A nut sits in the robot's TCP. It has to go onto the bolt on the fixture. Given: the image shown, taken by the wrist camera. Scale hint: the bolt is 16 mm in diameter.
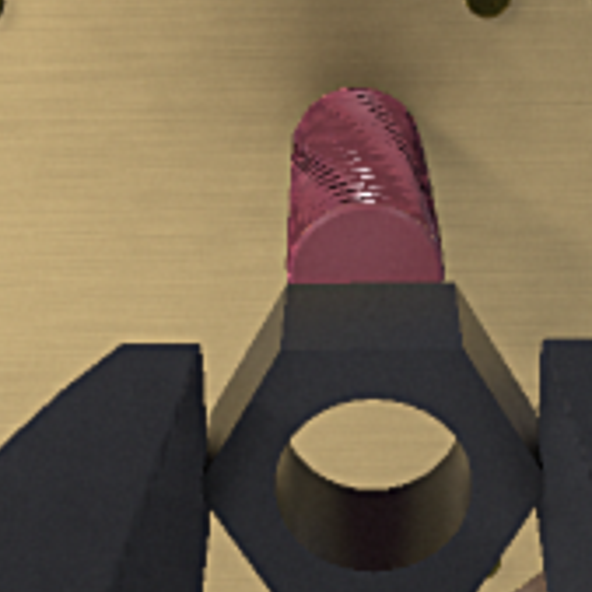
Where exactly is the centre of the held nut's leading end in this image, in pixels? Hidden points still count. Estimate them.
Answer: [372, 410]
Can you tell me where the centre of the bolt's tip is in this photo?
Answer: [366, 278]
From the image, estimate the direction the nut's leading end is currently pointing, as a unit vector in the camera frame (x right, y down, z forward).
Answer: [-0.01, -0.36, 0.93]
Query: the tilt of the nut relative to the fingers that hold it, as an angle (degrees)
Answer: 0°
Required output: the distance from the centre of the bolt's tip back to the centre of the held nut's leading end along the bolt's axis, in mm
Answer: 15 mm
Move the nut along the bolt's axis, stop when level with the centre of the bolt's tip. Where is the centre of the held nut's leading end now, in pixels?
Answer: [367, 340]
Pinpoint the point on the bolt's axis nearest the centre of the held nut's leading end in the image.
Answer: [371, 343]
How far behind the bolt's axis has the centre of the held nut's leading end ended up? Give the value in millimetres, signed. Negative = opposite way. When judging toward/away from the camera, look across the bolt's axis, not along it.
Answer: 7
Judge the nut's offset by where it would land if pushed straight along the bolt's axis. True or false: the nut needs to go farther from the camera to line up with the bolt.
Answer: False
